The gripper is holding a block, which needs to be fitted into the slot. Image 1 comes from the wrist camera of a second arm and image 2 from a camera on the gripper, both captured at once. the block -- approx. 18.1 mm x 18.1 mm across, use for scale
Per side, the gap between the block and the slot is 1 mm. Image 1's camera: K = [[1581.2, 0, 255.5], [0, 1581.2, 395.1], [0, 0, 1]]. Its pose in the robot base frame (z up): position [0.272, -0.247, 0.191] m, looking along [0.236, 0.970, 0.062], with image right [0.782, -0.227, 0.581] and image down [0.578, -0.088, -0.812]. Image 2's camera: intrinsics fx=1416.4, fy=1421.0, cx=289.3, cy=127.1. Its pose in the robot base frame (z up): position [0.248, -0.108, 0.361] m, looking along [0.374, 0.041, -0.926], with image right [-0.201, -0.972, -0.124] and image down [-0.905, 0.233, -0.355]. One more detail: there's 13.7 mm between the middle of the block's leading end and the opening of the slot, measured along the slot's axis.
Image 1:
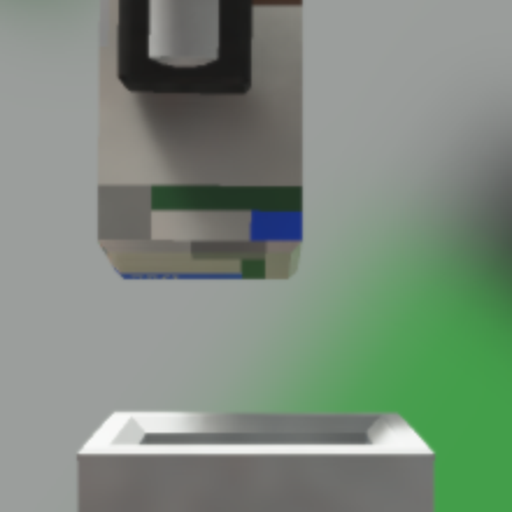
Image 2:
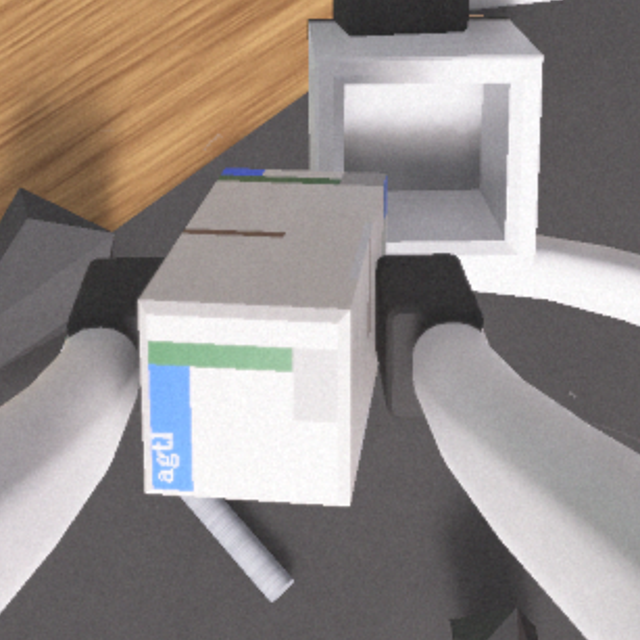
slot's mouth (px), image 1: (256, 429)
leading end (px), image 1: (203, 266)
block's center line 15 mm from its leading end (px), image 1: (204, 109)
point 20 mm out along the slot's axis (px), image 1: (256, 192)
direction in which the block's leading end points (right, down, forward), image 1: [0.00, 1.00, -0.07]
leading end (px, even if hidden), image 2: (307, 245)
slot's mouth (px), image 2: (427, 167)
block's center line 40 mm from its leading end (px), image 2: (246, 398)
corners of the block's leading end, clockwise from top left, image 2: (235, 174), (379, 178), (377, 315), (237, 309)
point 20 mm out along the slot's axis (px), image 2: (448, 219)
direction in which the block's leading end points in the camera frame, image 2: [0.14, -0.25, 0.96]
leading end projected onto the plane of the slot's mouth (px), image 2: (303, 207)
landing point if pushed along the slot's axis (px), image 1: (203, 411)
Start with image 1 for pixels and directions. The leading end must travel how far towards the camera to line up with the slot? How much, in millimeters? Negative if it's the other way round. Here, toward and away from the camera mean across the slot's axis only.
+15
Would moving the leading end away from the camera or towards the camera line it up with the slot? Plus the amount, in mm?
towards, 15 mm
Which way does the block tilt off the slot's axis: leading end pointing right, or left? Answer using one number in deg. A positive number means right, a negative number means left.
0
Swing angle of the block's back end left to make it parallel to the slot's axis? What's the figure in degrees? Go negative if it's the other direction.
0
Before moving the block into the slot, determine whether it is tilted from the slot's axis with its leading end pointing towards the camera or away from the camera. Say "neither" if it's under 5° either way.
towards
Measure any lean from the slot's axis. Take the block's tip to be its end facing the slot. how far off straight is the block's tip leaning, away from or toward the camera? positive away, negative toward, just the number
-9°
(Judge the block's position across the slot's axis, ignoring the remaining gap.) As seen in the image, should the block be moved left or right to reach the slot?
Right
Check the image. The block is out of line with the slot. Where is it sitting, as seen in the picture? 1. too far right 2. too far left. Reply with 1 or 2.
2
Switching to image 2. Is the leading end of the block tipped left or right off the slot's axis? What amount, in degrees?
right, 9°
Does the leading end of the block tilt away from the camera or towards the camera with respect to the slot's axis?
away
